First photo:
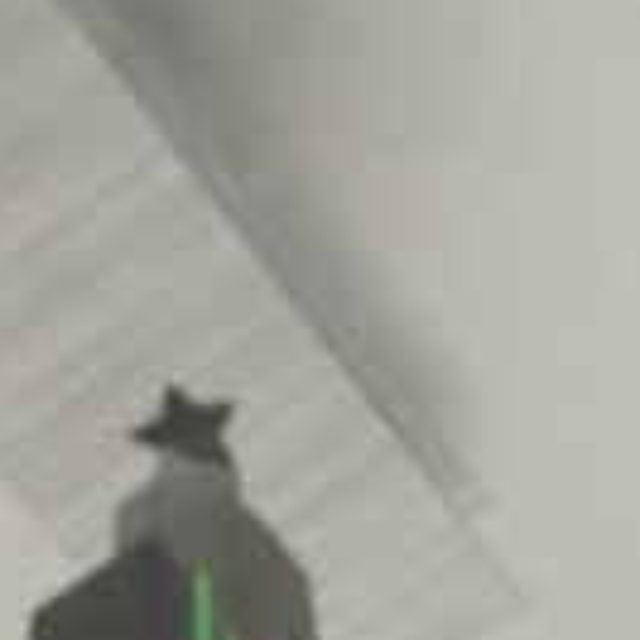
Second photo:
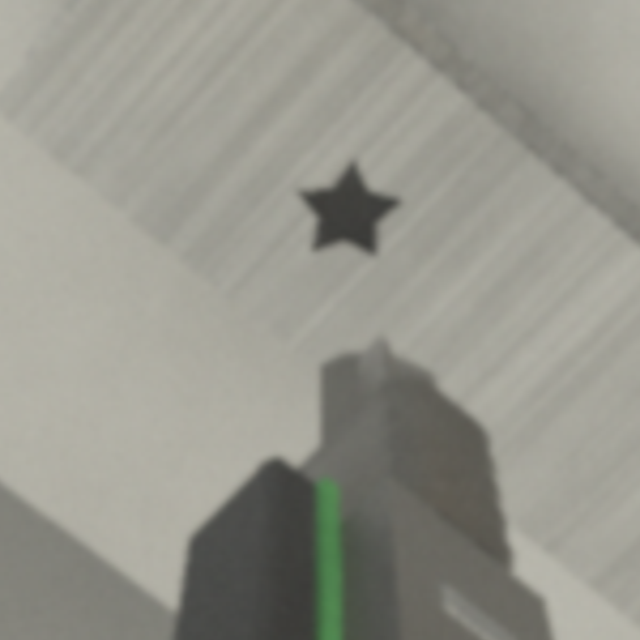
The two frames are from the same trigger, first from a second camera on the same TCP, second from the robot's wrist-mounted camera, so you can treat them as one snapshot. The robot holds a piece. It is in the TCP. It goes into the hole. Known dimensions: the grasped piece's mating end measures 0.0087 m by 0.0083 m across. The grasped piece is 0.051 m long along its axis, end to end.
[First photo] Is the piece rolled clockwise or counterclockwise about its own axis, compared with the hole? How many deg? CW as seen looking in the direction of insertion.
0°
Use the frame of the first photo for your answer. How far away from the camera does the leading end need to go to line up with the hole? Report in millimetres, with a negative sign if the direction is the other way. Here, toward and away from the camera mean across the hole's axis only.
5.6
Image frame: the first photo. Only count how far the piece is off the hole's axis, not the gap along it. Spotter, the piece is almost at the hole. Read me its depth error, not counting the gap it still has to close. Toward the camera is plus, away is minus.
+5.6 mm
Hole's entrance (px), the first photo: (187, 434)
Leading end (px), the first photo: (182, 480)
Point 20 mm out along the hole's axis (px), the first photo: (191, 558)
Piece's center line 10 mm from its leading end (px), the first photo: (184, 551)
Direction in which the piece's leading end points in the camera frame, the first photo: [0.01, -0.29, 0.96]
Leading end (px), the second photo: (374, 364)
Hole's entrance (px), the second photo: (348, 212)
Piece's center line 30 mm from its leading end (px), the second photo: (389, 586)
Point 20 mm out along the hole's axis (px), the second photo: (352, 304)
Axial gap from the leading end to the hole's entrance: 19.2 mm
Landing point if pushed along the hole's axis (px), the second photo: (367, 269)
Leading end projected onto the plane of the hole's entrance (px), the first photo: (180, 369)
